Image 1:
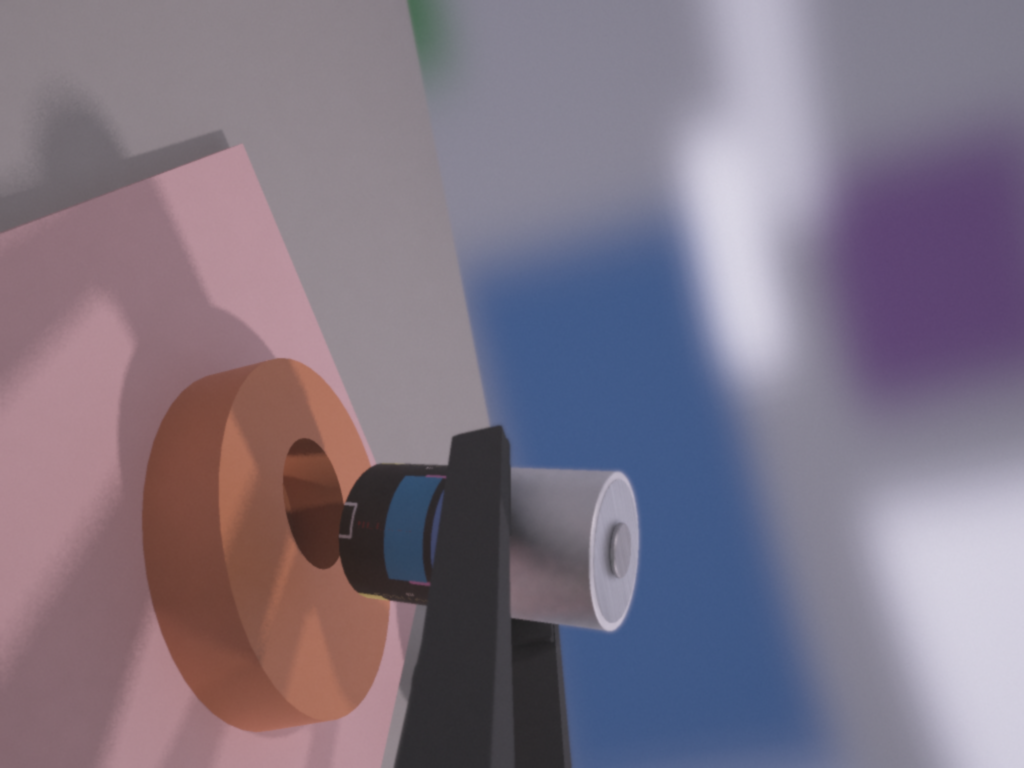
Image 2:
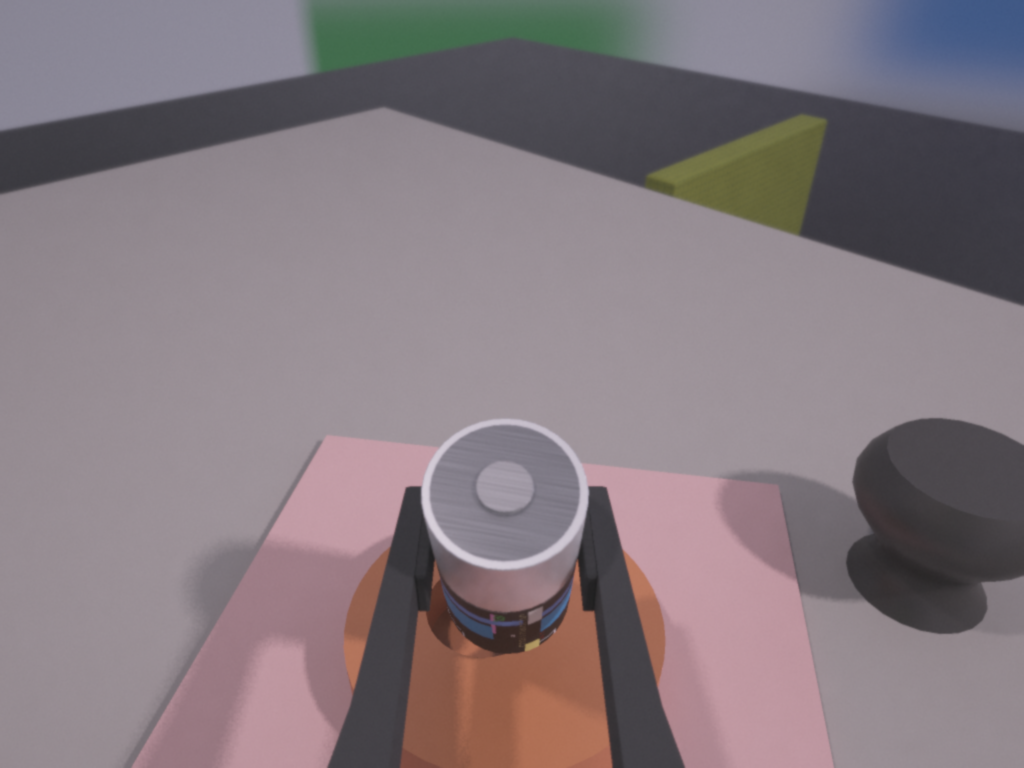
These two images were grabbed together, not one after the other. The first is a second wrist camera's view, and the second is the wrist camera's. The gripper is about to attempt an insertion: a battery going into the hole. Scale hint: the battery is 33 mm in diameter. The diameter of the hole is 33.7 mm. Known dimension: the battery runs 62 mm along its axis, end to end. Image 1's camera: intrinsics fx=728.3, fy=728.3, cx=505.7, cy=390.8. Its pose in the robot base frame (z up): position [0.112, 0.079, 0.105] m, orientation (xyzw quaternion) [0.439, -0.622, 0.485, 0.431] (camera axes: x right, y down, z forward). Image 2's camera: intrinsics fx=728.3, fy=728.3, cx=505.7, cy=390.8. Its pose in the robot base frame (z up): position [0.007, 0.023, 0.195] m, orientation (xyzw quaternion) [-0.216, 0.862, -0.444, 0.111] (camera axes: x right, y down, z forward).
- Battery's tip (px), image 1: [380, 529]
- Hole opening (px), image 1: [316, 502]
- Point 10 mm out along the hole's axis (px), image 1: [352, 494]
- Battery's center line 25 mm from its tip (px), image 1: [468, 537]
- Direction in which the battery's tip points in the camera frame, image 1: [-0.90, 0.01, 0.44]
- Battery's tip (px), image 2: [507, 590]
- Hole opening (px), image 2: [484, 606]
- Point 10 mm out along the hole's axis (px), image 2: [484, 583]
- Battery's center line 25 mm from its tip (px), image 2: [506, 556]
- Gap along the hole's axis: 16 mm
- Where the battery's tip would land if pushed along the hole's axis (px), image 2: [507, 628]
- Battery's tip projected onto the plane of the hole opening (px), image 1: [321, 541]
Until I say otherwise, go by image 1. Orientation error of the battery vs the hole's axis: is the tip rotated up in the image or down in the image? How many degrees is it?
13 degrees up
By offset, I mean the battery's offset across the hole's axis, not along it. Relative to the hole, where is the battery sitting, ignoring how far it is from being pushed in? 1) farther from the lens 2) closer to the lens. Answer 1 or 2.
2
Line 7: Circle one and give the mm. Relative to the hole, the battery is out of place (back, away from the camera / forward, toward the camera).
Forward, toward the camera, 1 mm
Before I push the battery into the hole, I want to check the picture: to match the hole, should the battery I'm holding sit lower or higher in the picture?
higher
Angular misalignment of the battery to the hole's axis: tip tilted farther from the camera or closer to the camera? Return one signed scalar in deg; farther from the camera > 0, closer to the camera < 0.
16
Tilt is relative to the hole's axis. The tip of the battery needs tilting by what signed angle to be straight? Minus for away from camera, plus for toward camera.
+16°
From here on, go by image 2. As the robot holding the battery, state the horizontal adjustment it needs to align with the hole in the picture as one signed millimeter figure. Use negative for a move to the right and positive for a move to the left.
+6 mm
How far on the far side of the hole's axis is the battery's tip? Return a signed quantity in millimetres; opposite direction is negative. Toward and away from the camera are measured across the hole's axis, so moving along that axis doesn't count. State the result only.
-8
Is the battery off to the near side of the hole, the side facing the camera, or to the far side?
near
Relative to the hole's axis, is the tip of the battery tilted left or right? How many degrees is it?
1 degree right
